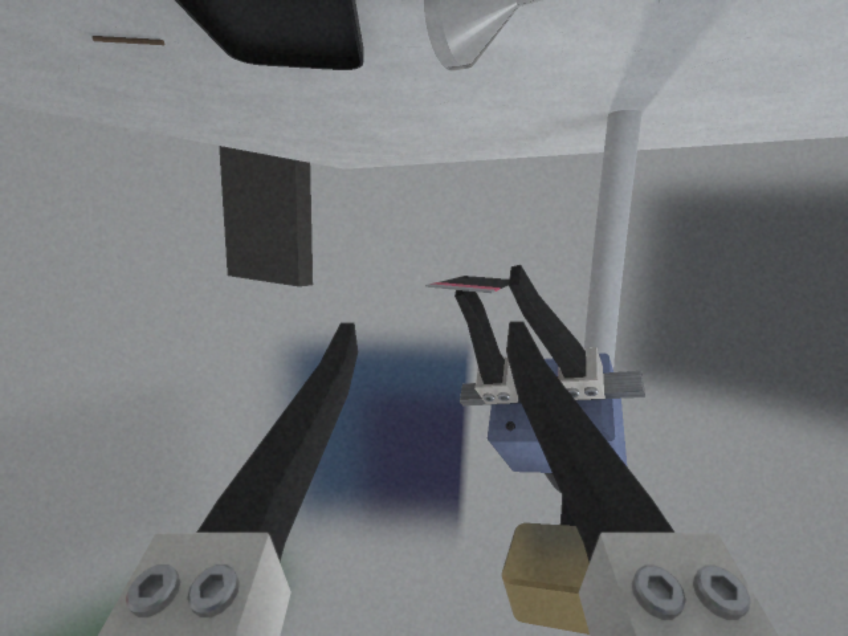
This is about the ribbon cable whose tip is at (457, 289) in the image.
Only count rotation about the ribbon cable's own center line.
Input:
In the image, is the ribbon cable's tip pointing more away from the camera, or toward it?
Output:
Toward
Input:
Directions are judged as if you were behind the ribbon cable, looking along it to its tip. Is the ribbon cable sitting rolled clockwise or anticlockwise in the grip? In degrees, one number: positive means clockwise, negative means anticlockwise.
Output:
-15.5
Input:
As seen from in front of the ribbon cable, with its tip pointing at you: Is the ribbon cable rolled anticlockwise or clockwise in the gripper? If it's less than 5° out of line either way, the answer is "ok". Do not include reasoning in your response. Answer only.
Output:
Clockwise
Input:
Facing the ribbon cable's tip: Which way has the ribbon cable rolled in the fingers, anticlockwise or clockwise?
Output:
Clockwise
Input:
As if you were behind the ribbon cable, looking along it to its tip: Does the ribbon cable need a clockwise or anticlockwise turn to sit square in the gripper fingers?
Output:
Clockwise
